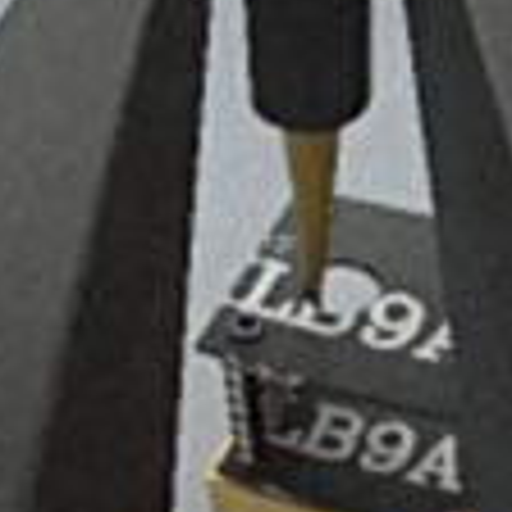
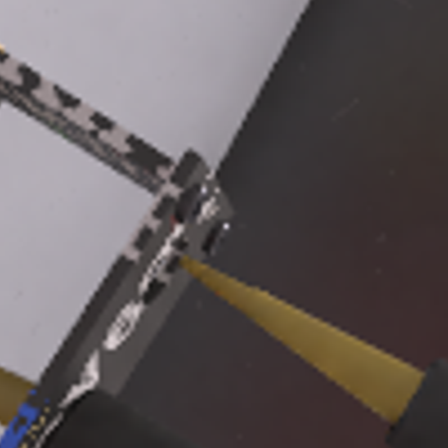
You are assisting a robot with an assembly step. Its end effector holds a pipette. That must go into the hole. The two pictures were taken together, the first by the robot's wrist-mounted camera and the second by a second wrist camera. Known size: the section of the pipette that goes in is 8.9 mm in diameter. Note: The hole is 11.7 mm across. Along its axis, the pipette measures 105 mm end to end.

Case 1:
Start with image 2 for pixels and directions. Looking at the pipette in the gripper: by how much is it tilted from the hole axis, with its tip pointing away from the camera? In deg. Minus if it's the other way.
-0.8

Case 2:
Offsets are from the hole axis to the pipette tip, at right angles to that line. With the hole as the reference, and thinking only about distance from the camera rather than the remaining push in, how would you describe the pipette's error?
Closer to the camera than the target

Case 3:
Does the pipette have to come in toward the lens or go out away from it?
out
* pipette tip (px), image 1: (316, 287)
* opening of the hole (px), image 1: (340, 286)
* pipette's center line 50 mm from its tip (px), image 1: (308, 24)
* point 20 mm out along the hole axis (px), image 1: (339, 197)
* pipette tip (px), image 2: (182, 260)
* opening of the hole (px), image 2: (165, 271)
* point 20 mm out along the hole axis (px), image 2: (287, 347)
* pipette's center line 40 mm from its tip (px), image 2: (424, 408)
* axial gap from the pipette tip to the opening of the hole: 2 mm
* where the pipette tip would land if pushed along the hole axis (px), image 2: (172, 253)
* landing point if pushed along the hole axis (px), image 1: (316, 293)
